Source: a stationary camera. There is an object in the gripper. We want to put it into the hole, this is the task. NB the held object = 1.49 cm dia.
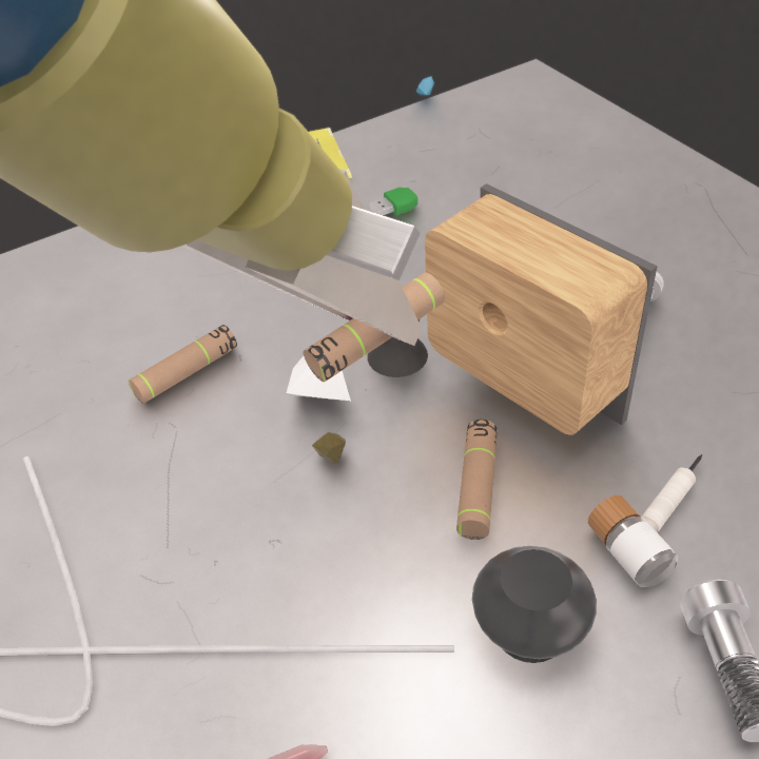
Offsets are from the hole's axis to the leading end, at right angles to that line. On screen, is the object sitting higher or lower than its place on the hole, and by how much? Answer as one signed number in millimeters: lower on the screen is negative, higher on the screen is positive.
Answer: +26.0 mm

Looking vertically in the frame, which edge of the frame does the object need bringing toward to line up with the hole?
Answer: The bottom edge

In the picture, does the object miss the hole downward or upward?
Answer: It misses upward in the picture.

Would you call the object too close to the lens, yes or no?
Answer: Yes

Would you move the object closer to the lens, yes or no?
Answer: No

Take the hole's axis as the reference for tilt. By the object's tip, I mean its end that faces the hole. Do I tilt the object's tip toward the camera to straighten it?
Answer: No.
